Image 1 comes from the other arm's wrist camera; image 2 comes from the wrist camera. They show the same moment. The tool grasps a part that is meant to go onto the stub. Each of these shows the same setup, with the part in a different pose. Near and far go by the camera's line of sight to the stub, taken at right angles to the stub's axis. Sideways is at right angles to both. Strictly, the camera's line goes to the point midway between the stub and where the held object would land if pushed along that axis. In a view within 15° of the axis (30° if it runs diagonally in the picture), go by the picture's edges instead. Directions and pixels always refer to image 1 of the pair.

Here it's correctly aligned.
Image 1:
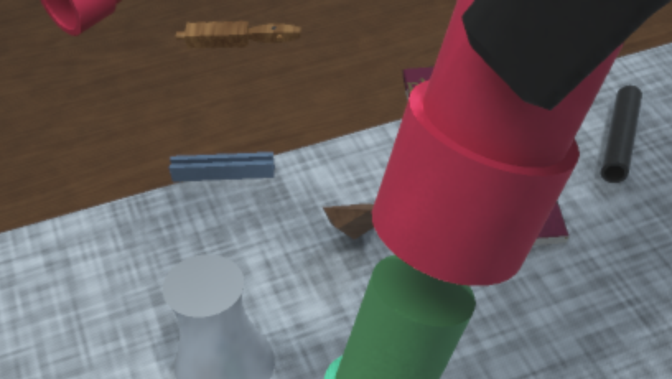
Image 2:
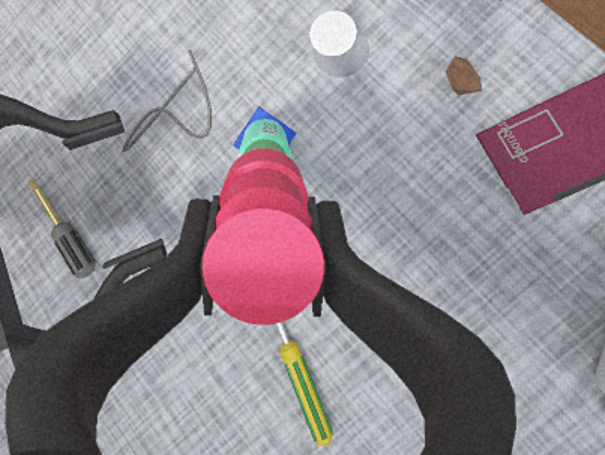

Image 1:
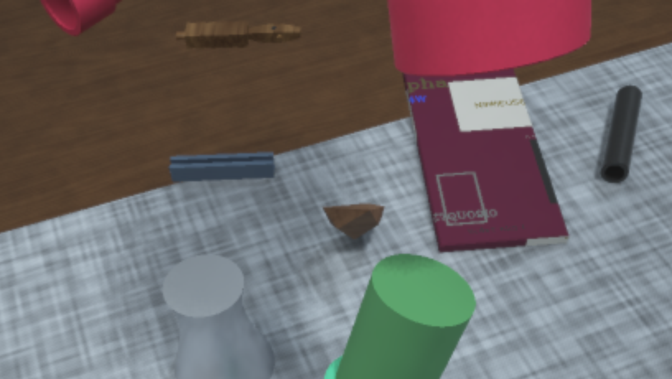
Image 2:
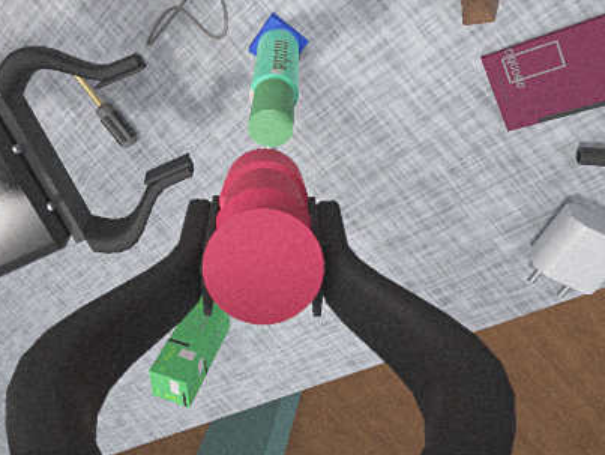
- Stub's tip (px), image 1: (424, 288)

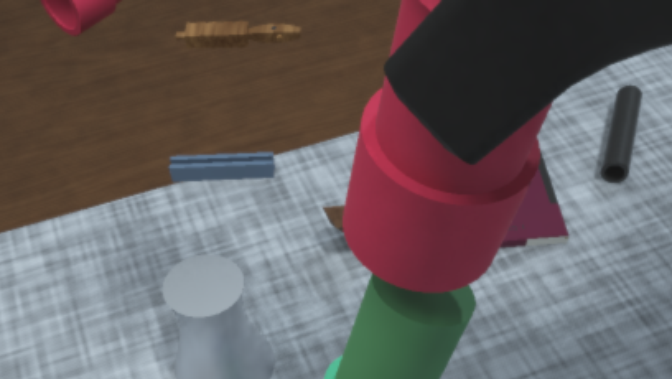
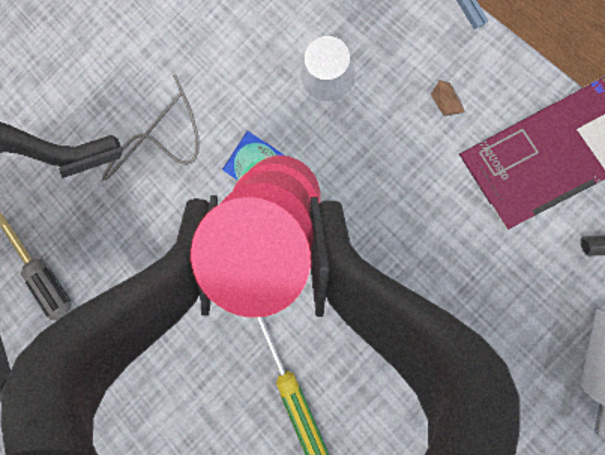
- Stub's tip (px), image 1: (424, 288)

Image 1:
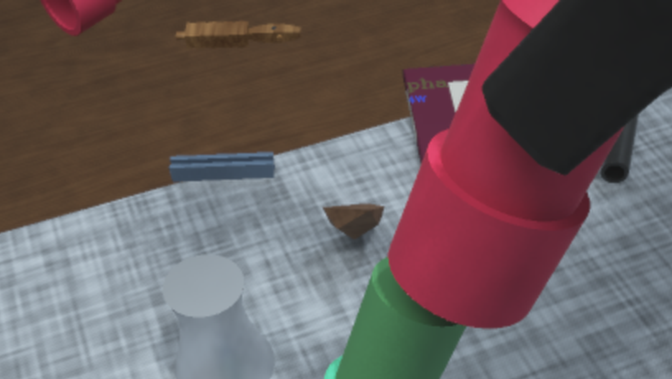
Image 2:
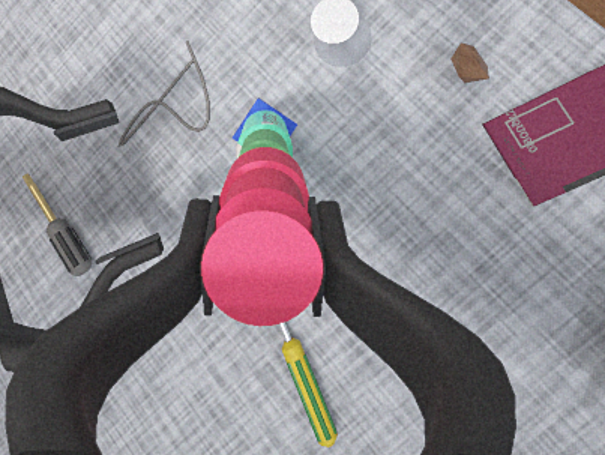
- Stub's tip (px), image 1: (424, 288)

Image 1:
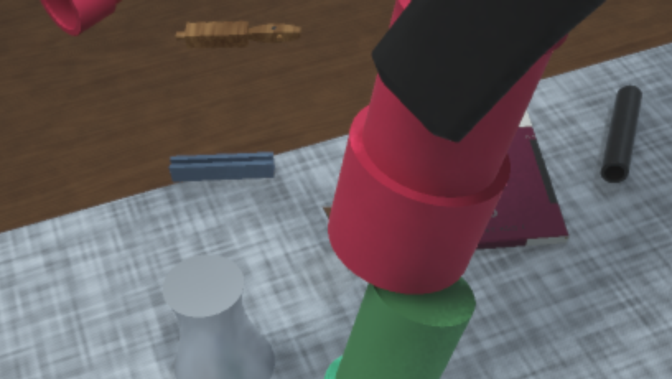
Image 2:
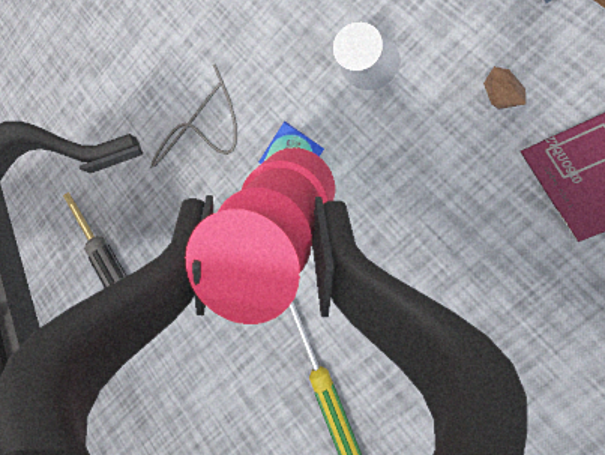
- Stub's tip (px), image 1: (424, 288)

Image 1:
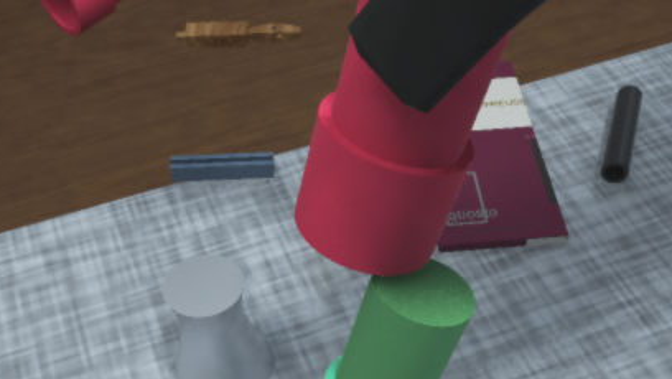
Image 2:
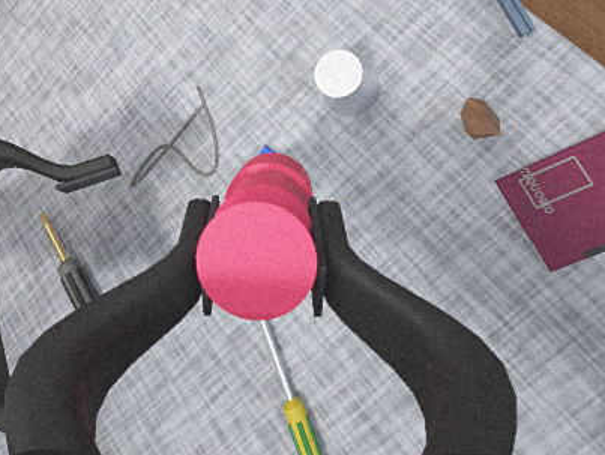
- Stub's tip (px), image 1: (424, 288)
